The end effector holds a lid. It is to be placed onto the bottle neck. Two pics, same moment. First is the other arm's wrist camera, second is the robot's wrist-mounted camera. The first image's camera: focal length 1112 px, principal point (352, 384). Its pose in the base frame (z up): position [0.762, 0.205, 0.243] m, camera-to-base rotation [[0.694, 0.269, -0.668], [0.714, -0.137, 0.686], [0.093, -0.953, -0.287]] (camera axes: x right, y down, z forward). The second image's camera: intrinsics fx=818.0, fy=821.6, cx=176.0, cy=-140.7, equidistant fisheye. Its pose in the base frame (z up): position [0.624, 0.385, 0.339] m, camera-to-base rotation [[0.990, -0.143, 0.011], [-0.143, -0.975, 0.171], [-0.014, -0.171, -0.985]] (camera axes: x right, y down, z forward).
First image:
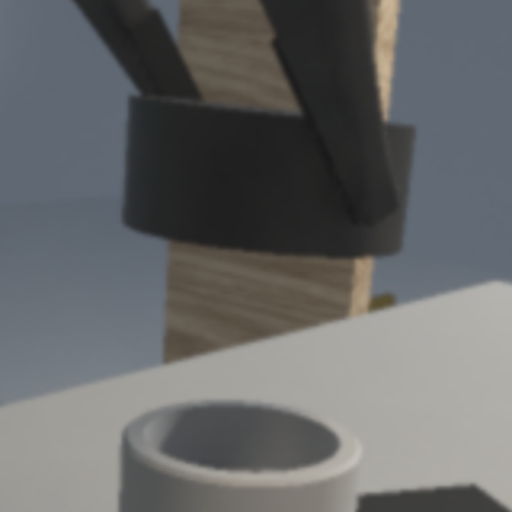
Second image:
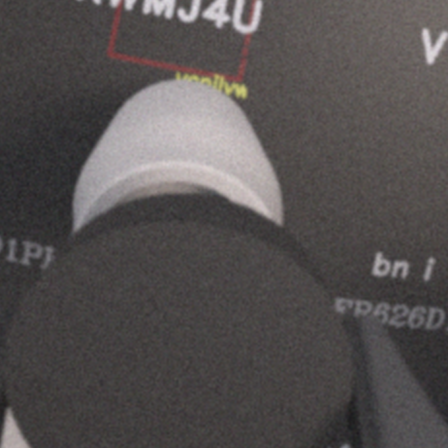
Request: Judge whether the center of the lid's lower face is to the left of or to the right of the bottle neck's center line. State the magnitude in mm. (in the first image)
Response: 1 mm right

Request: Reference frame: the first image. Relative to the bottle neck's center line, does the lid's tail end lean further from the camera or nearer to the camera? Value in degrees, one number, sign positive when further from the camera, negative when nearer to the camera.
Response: 2

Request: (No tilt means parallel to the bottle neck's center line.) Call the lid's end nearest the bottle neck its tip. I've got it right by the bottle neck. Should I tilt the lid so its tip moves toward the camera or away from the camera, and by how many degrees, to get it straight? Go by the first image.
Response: Tip away from the camera, 2°

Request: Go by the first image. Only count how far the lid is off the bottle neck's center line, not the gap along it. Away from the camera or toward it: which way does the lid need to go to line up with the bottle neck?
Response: away

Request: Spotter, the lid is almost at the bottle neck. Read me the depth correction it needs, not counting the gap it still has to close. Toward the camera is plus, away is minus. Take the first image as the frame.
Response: -1 mm
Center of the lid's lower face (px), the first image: (263, 234)
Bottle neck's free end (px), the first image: (243, 436)
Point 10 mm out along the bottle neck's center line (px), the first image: (246, 384)
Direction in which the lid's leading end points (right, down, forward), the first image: [-0.11, 0.96, 0.25]
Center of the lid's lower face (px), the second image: (181, 332)
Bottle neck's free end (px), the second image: (175, 264)
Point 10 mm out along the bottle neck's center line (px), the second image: (174, 279)
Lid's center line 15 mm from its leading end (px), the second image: (178, 368)
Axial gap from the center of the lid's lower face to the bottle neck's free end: 38 mm
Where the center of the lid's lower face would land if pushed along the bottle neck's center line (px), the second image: (183, 262)
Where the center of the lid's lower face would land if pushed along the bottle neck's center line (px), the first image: (249, 438)

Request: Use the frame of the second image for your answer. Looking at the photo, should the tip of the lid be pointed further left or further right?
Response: It should be pointed further left.

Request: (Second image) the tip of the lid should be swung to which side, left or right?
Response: left
